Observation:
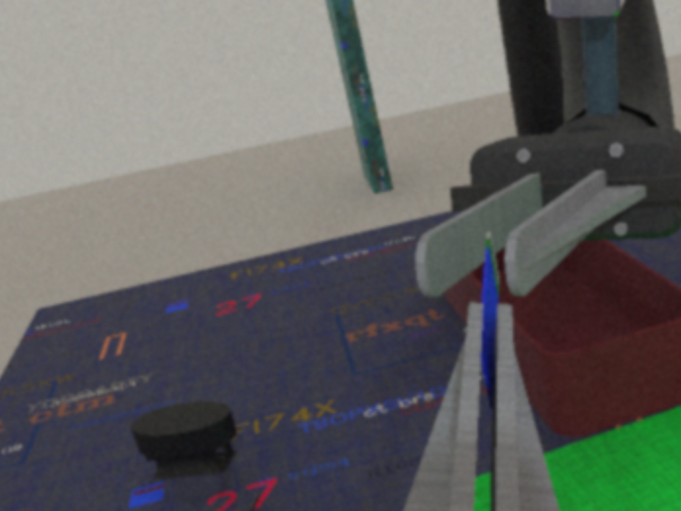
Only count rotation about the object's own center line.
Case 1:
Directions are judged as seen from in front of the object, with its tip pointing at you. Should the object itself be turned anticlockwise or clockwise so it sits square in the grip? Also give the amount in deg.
13° anticlockwise
